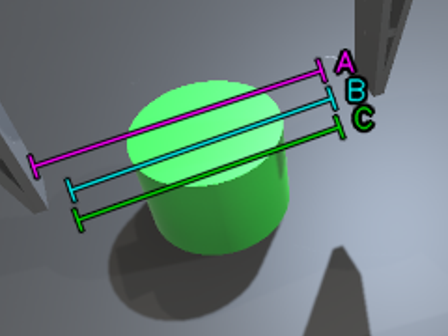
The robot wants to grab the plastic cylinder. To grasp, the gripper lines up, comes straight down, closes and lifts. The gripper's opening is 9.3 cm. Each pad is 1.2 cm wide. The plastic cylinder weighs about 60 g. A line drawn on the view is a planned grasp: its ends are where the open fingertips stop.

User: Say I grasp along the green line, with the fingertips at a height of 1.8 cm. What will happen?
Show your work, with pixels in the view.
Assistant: Open fingertips: [77, 220] and [339, 127]
Way in: clear.
The fingers overlap it by 1.7 cm from their tips.
Width at the pads: 4.9 cm
Once gripped, the pads press on it head-on.
Weight: about 60 g
Center of mass: [214, 165], 0.3 cm horizontally from the middle of where it's gripped
The pads can hold that.
Answer: It's held firmly, and lifts cleanly.
